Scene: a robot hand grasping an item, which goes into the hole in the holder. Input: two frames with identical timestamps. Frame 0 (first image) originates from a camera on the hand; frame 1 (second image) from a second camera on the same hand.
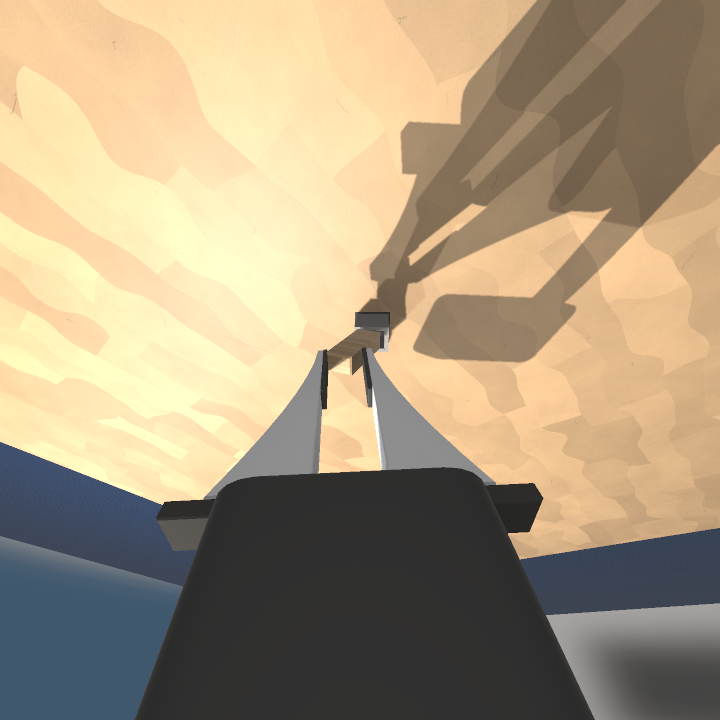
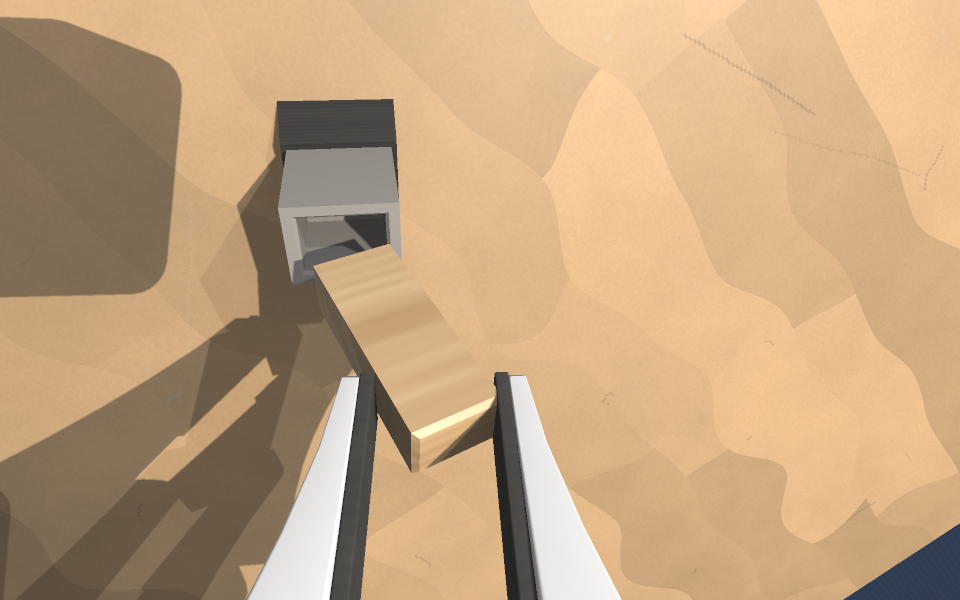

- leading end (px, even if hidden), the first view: (369, 337)
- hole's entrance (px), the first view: (371, 339)
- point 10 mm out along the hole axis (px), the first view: (371, 346)
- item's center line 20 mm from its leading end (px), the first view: (356, 349)
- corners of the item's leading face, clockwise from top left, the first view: (359, 329), (379, 332), (379, 346), (359, 342)
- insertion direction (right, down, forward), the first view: [0.08, -0.48, 0.87]
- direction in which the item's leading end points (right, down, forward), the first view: [0.43, -0.38, 0.82]
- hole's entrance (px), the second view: (344, 244)
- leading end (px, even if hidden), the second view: (352, 273)
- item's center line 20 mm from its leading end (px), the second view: (396, 342)
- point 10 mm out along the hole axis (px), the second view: (344, 276)
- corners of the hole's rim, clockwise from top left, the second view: (295, 220), (385, 215), (388, 267), (304, 272)
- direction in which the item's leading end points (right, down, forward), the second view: [-0.51, -0.62, 0.60]
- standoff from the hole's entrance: 5 mm
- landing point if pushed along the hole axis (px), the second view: (351, 258)
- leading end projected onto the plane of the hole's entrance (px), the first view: (369, 334)

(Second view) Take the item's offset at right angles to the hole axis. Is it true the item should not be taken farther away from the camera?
Yes

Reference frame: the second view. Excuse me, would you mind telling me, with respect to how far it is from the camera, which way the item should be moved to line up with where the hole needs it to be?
Nearer the camera

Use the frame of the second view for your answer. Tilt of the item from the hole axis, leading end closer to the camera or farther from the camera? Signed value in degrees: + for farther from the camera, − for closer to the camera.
-2.8

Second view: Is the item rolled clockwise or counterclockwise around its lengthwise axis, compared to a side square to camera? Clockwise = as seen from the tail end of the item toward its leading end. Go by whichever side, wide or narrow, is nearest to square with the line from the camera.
clockwise

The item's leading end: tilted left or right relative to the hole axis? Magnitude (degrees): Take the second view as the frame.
21.1° left
